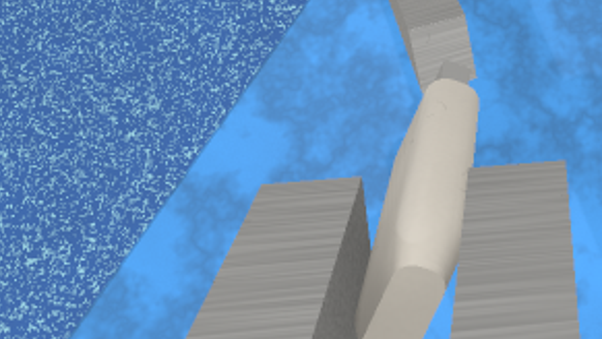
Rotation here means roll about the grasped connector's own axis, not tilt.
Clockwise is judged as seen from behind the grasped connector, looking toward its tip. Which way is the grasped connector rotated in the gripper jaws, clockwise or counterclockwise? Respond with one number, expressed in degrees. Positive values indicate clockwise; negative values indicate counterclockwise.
27

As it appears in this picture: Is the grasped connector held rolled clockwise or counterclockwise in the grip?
Clockwise

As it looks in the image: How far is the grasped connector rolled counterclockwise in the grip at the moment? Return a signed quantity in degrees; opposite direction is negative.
-27

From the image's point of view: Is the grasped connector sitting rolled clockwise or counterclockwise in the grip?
Clockwise
